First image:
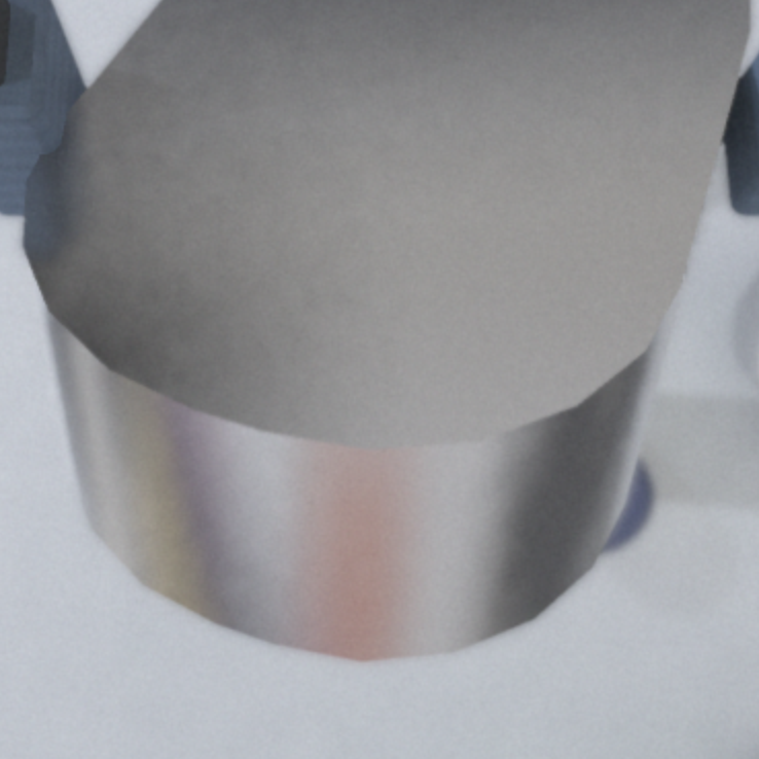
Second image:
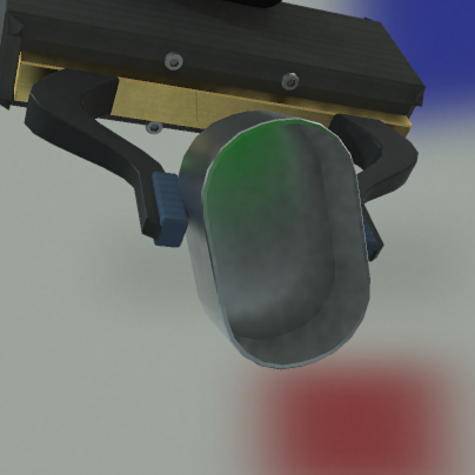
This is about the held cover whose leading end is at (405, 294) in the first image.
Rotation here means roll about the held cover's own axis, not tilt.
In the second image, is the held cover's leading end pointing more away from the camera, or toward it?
toward
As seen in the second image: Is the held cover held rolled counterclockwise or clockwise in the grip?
counterclockwise
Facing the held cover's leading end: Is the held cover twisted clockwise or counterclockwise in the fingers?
counterclockwise
